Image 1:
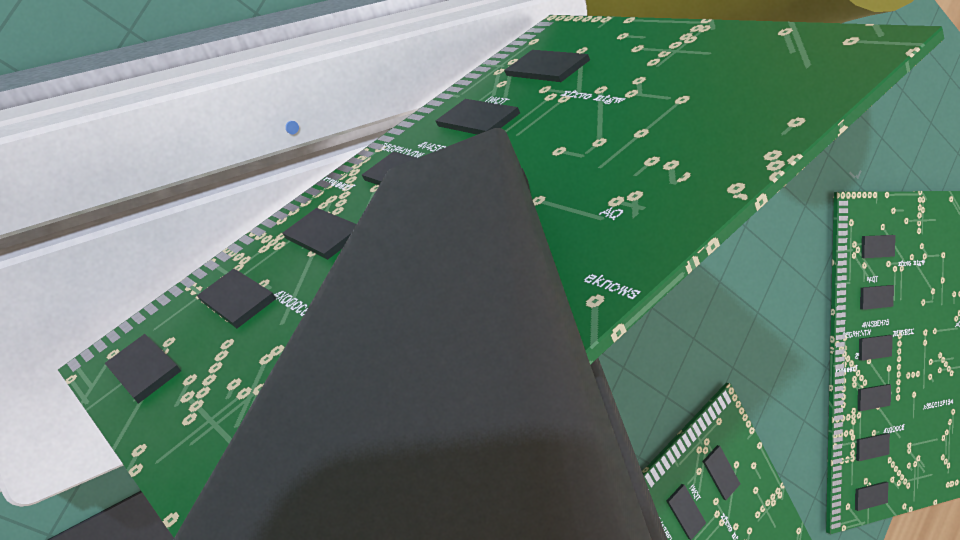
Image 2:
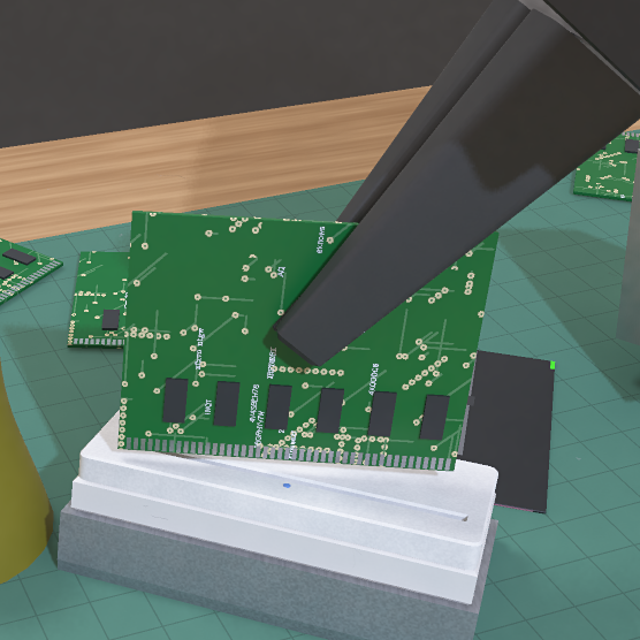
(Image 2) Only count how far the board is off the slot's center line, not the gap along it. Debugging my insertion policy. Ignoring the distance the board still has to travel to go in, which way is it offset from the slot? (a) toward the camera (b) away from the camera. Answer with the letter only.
b
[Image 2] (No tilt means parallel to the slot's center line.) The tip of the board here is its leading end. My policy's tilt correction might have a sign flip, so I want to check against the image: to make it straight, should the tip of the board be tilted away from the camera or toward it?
The tip should be tilted toward the camera.
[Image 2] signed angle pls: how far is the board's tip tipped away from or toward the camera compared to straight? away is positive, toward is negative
+2°
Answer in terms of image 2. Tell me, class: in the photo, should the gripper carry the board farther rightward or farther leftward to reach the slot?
It should carry it farther rightward.
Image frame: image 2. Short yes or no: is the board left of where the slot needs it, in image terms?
Yes
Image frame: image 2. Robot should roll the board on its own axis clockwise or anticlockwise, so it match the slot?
clockwise
